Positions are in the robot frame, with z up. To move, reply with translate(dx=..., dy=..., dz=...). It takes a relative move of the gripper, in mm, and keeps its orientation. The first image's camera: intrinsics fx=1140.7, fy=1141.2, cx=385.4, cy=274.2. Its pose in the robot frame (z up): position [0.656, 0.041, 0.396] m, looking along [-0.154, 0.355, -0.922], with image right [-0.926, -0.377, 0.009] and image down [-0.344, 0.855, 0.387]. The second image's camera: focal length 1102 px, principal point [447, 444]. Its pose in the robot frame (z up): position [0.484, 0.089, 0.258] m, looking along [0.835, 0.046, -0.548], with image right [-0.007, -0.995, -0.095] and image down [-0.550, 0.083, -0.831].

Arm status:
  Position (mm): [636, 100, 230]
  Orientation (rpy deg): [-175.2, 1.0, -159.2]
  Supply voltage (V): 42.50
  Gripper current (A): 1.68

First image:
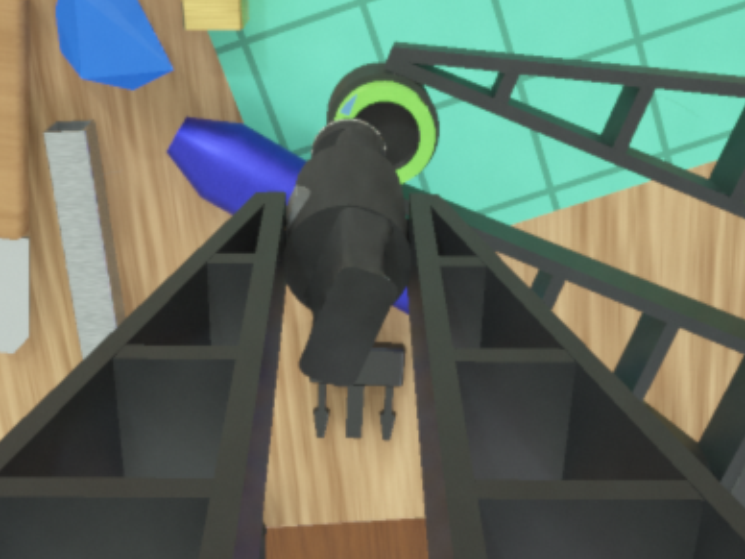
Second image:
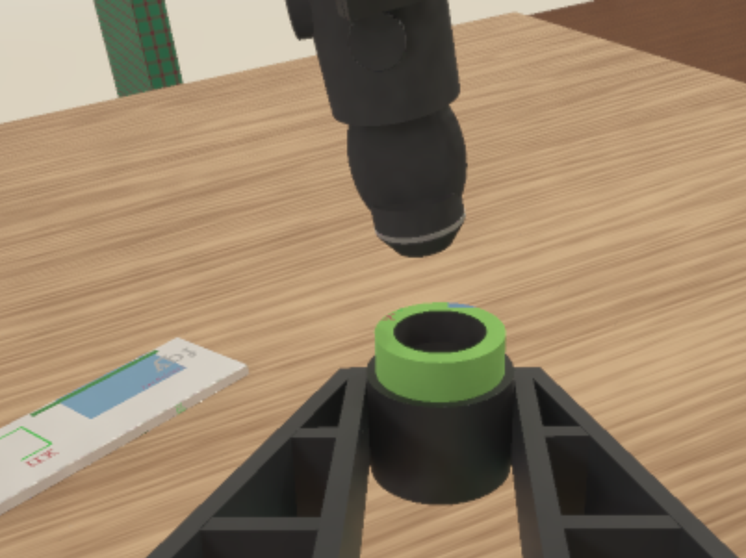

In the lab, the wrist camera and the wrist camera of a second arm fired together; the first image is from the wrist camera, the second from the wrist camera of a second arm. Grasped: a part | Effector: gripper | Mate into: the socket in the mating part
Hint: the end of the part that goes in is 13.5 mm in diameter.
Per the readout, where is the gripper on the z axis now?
230 mm
